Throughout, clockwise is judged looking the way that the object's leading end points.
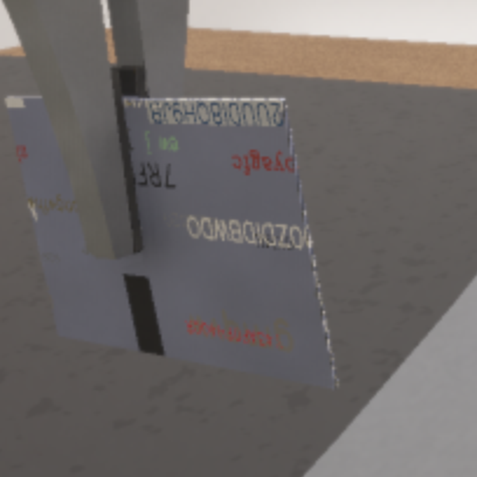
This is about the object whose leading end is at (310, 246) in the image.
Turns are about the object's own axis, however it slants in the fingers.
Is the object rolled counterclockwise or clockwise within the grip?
Clockwise

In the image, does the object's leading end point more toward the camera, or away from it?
Toward
